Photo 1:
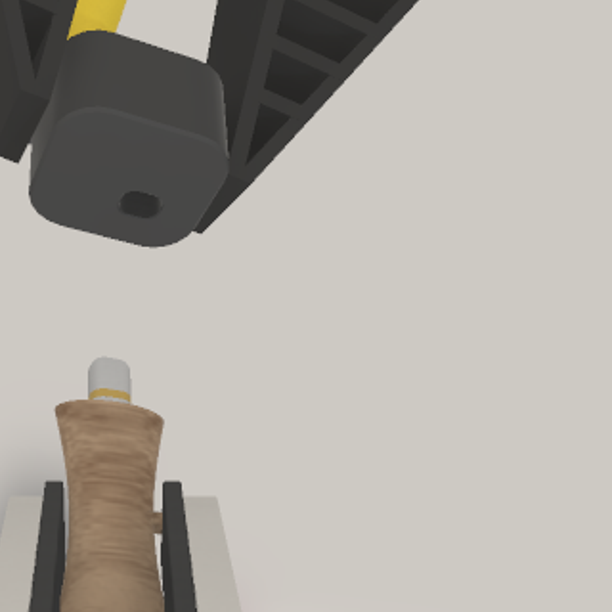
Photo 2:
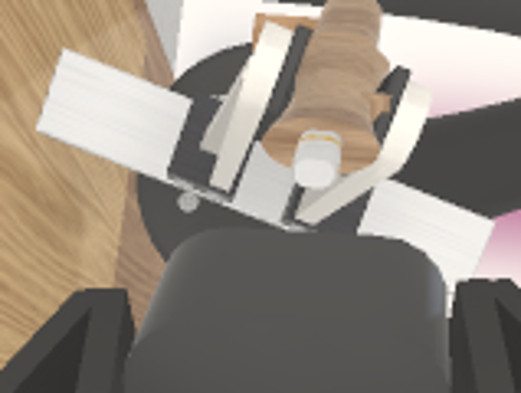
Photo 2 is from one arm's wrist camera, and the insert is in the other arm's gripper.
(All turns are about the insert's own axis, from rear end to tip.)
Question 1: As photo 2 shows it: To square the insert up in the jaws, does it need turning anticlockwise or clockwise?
Clockwise

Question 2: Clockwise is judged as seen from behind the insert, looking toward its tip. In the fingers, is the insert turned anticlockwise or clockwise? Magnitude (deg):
Clockwise, 18 degrees

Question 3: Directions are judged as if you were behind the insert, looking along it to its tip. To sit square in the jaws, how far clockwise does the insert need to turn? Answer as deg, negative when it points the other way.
-18

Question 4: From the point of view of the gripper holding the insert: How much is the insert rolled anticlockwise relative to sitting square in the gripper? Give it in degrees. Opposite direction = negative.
-18
